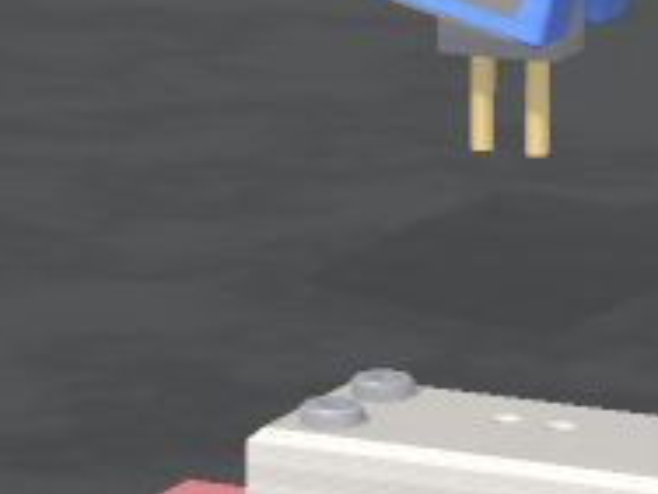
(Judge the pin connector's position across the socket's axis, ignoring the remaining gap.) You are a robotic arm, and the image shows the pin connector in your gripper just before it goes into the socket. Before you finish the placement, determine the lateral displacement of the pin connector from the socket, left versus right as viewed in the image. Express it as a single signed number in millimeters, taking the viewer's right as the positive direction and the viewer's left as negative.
-2.7 mm

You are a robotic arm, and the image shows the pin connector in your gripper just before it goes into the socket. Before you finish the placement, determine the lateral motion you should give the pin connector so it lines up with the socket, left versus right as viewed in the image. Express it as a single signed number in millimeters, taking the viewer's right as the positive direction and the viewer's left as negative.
+2.7 mm

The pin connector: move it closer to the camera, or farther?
Farther
